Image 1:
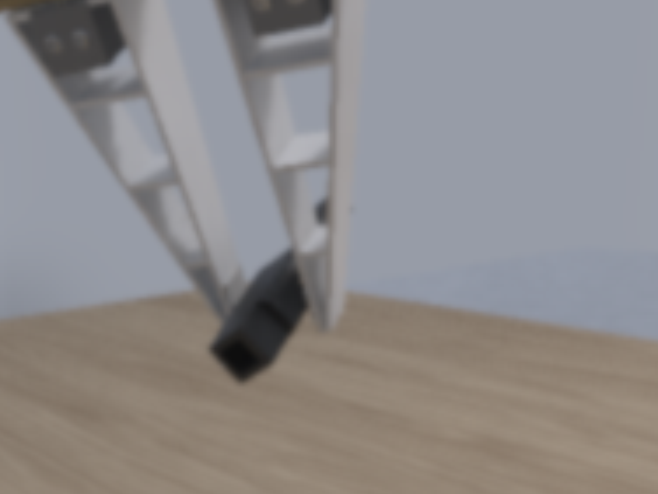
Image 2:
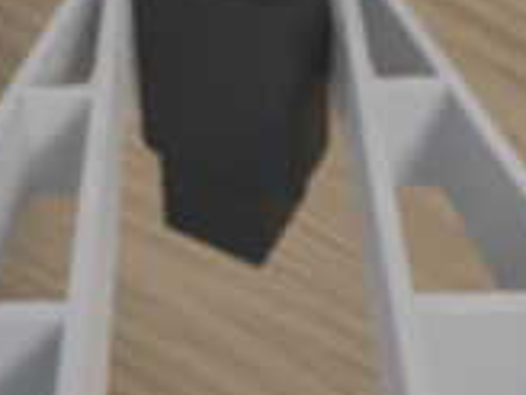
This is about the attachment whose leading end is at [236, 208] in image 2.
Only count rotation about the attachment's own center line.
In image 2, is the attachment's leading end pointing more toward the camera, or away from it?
away

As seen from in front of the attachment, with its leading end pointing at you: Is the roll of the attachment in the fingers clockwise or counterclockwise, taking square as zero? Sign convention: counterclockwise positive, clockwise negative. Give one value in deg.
29

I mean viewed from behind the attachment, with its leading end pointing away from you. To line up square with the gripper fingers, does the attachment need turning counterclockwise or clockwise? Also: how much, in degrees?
counterclockwise, 29°
